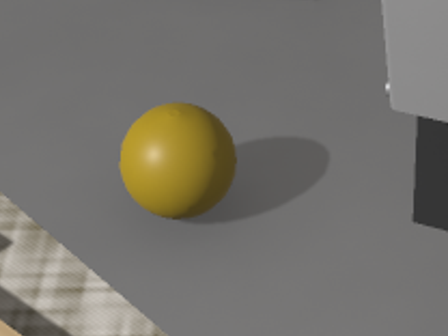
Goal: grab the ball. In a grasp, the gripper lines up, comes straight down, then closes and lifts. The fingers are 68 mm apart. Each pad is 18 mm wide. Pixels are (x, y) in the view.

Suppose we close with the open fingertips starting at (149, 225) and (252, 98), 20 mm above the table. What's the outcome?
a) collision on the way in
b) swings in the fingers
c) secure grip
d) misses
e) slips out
c
